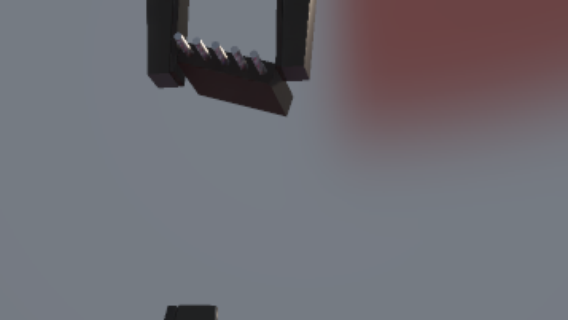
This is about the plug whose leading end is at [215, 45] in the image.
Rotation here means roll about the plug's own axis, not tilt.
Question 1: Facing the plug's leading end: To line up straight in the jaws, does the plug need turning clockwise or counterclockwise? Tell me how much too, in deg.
17° counterclockwise
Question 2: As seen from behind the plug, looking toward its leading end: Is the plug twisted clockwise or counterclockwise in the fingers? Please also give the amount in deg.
17° counterclockwise
